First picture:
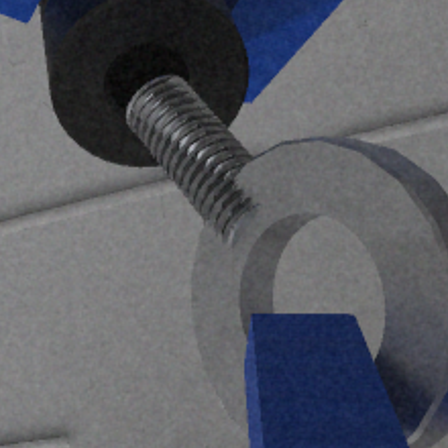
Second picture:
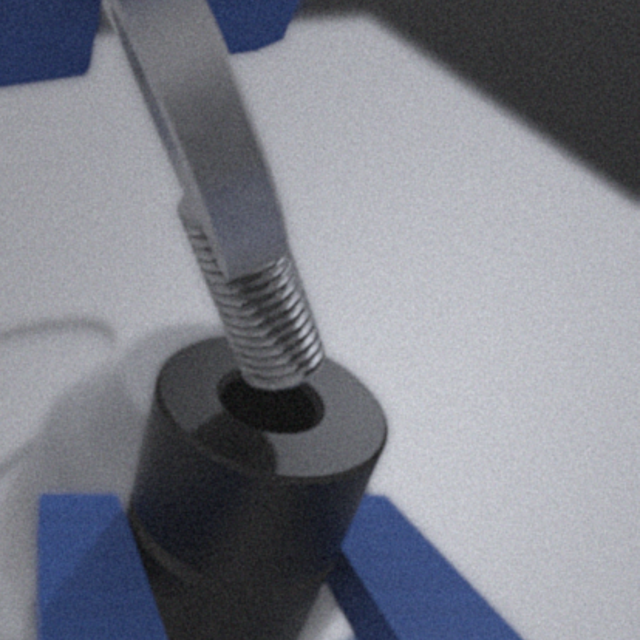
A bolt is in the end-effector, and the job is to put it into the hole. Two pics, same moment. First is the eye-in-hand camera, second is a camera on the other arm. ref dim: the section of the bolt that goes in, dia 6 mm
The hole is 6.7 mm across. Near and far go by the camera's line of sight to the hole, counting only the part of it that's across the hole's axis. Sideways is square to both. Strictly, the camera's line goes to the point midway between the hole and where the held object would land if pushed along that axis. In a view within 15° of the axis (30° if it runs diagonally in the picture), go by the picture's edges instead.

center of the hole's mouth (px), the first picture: [150, 84]
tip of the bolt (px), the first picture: [155, 101]
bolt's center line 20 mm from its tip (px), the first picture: [302, 276]
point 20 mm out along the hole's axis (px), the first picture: [186, 215]
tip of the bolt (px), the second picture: [284, 363]
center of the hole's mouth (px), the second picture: [270, 398]
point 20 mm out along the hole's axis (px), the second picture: [351, 151]
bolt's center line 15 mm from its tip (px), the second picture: [220, 194]
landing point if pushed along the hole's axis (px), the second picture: [271, 400]
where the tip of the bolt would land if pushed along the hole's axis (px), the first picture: [150, 82]
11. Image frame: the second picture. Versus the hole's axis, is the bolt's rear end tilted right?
no
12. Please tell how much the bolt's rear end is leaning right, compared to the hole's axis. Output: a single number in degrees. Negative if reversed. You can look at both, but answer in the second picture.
-27
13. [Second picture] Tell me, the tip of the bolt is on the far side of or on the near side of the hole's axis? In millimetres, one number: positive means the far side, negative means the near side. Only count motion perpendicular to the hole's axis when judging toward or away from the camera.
-0.1
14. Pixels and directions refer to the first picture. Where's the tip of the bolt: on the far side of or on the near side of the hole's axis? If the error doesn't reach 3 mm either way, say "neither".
neither
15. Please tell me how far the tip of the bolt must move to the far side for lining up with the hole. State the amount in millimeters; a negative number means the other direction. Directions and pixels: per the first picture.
0.2
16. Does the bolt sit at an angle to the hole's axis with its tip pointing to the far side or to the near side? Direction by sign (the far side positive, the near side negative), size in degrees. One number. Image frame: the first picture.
-22
